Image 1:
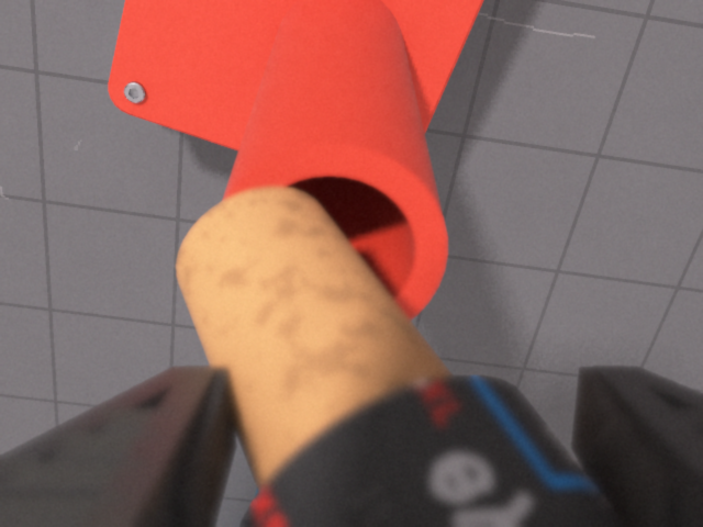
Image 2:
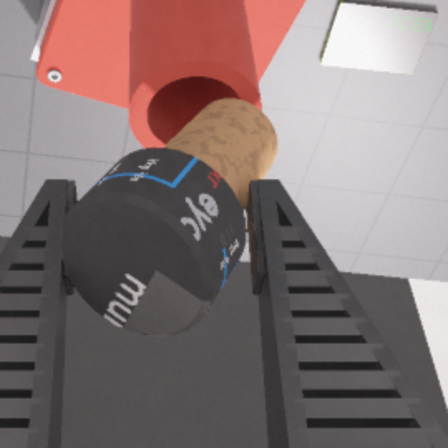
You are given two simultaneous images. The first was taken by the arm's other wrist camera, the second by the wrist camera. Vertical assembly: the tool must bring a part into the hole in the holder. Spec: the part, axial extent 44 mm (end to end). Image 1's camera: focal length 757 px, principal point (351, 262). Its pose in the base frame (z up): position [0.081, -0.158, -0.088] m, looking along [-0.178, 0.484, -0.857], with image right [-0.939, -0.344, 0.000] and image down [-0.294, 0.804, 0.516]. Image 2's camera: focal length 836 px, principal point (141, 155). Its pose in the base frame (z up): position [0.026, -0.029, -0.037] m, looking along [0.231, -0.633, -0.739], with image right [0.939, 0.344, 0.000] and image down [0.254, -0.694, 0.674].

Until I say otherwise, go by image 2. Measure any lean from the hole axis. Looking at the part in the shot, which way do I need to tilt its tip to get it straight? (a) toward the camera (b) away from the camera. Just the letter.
a

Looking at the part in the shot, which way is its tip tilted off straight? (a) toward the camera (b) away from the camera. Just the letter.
b

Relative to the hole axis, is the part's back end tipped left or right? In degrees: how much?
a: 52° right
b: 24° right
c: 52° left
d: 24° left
d

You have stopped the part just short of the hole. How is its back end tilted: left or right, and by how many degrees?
Left, 24°

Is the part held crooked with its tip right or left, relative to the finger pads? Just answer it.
Right

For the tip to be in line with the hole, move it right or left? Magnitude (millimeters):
Left, 7 mm

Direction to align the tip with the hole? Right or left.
Left

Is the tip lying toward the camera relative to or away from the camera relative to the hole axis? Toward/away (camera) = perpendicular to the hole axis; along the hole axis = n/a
Away

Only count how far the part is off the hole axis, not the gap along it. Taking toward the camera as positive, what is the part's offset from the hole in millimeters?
-3 mm

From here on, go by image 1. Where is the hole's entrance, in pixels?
(330, 253)

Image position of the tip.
(255, 253)

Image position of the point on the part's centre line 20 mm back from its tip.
(340, 402)

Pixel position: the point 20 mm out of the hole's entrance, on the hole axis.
(325, 374)

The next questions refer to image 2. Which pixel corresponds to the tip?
(235, 138)

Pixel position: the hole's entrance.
(195, 115)

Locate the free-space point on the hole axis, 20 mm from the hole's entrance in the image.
(200, 191)

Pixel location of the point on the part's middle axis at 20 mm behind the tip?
(194, 190)

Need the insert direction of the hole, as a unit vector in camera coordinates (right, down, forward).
[0.00, -0.67, 0.74]

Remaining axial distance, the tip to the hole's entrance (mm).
4 mm

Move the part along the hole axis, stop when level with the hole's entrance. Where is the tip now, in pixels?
(233, 124)

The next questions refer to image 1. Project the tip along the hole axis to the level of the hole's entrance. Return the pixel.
(259, 234)
